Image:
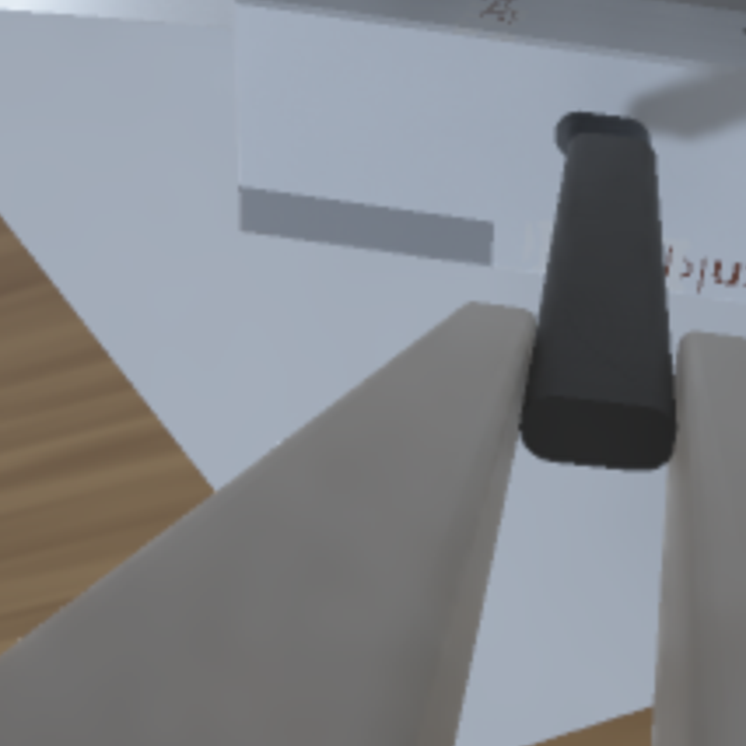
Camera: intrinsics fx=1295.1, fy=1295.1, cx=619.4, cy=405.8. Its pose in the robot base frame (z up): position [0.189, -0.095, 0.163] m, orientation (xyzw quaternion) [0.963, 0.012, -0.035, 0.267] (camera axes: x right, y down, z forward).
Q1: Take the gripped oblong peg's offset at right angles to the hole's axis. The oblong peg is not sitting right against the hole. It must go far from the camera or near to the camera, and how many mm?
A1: Far from the camera, by 1 mm.

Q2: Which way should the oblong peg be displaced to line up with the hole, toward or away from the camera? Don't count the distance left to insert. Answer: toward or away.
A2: away

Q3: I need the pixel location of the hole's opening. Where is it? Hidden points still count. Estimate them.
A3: (602,139)

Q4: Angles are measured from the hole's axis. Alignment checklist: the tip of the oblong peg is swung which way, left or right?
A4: left

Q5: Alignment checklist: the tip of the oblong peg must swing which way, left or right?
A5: right

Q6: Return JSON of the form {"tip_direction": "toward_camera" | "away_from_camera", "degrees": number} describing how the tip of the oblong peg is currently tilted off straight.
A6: {"tip_direction": "away_from_camera", "degrees": 7}

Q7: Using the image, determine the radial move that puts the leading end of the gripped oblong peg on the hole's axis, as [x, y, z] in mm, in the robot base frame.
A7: [-1.6, -1.0, 0.0]

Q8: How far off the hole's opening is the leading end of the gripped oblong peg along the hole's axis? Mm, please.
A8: 8 mm

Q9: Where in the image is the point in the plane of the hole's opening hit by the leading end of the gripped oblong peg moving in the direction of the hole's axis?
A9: (617,131)

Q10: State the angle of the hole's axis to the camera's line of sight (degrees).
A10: 20

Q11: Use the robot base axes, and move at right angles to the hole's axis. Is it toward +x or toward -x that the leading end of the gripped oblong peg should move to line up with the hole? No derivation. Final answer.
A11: -x

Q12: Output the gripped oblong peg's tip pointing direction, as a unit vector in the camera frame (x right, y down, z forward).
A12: [0.01, -0.42, 0.91]

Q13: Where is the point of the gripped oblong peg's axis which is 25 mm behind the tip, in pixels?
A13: (608,227)

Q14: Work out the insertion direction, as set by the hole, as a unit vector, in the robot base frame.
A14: [0.00, 0.00, -1.00]

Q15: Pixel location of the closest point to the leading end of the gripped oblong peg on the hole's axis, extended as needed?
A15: (596,164)
